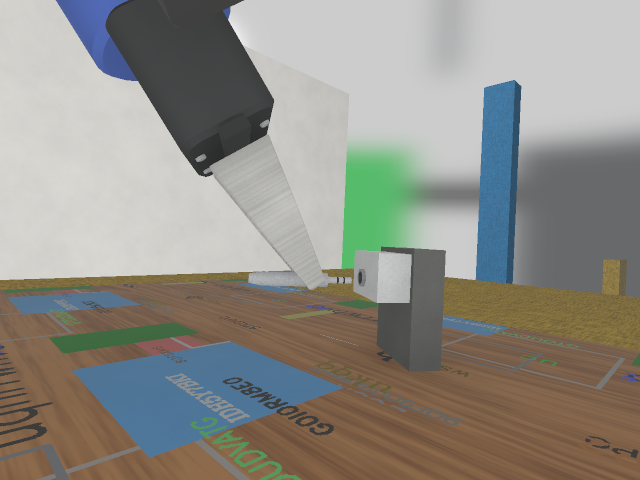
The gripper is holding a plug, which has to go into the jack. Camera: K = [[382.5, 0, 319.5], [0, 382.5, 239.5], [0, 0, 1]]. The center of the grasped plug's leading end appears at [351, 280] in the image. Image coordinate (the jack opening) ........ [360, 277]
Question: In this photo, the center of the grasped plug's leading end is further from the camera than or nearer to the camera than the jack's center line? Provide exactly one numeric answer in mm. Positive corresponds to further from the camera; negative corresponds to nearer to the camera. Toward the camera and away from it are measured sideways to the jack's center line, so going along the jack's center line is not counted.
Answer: +7
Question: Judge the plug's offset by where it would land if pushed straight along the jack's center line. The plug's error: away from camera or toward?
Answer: Away from the camera.
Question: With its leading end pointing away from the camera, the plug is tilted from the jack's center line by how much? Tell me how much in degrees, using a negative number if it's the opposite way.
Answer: 0
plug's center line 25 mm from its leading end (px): [306, 279]
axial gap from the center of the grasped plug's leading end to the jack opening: 3 mm
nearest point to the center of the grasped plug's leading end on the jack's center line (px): [355, 277]
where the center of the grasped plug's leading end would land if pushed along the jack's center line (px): [356, 280]
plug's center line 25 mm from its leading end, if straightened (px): [306, 279]
